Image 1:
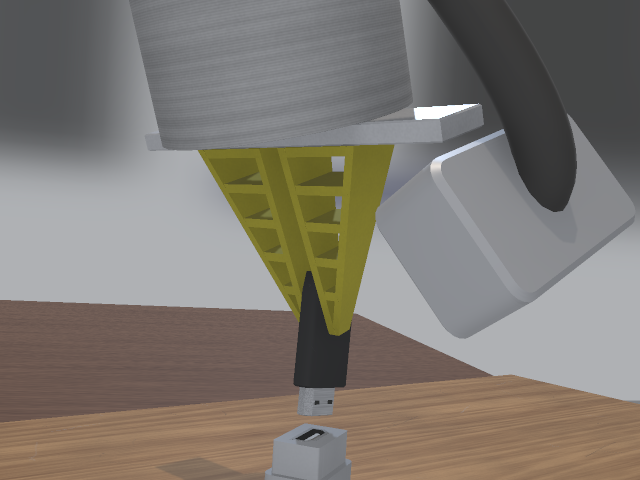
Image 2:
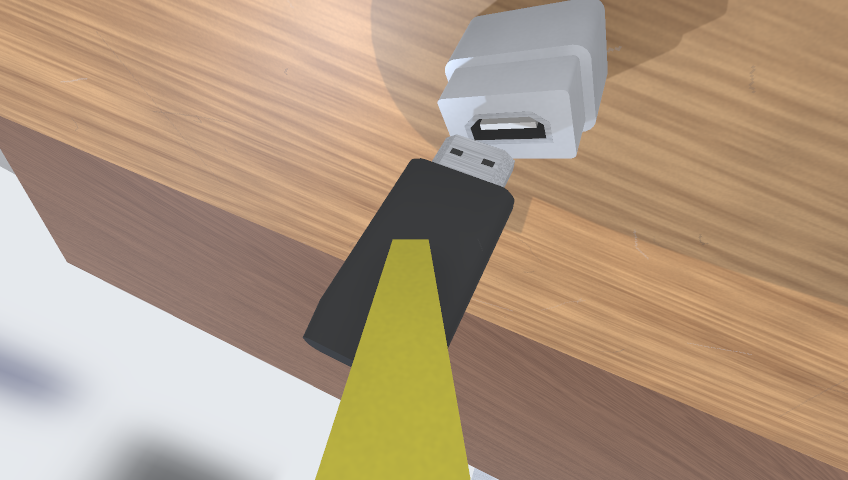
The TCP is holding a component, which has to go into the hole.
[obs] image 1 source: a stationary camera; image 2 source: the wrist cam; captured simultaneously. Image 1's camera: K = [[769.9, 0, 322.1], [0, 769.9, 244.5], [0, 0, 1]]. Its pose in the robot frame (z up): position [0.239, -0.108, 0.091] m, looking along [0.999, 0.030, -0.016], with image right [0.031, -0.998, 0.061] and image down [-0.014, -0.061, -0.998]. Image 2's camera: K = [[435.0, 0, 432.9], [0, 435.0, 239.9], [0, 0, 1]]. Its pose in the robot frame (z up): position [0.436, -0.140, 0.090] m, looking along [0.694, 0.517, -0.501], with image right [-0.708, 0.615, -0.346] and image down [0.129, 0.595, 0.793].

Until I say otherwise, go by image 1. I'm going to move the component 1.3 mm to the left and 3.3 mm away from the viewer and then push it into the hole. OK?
Not yet. That move goes the wrong way. Tilt the component's rear end 5 degrees toward the viewer, pivoting on its tip. Twist it 21 degrees anticlockwise, as seen from its rear end. Shift the component 1.3 mm to the left and 3.3 mm toward the viewer. Then slide it straight in.
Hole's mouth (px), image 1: (311, 435)
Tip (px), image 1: (317, 414)
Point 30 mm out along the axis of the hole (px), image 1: (317, 340)
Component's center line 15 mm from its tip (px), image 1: (321, 367)
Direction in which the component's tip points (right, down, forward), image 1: [-0.10, 0.99, -0.08]
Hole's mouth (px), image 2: (506, 128)
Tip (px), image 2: (480, 149)
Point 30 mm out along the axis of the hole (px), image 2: (456, 254)
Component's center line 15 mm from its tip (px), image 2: (447, 208)
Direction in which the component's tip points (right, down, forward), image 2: [0.43, -0.78, 0.45]
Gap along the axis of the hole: 5.8 mm
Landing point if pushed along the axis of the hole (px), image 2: (488, 129)
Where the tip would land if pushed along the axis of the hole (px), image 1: (316, 432)
